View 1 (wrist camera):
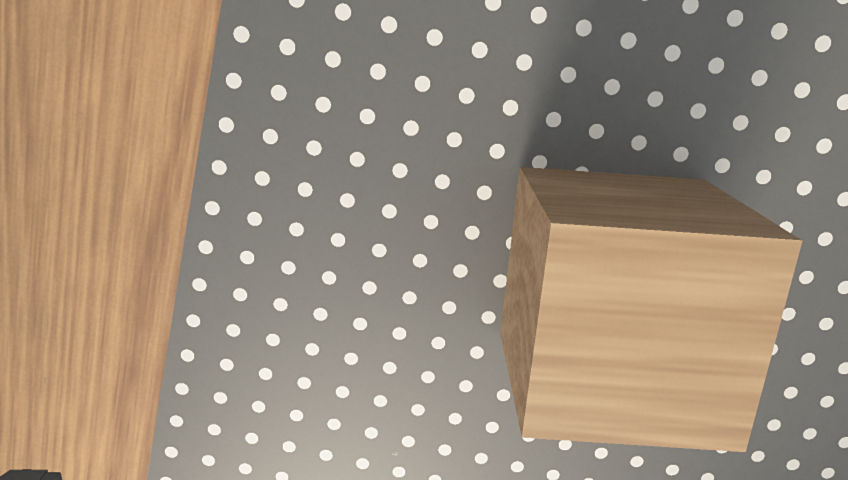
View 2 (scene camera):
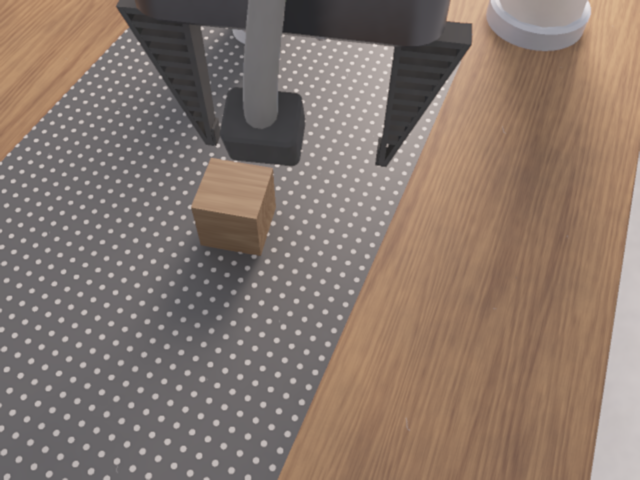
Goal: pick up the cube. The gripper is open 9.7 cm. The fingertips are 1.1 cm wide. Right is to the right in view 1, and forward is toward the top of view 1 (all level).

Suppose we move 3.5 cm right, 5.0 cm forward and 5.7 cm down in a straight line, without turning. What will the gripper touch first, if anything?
Nothing
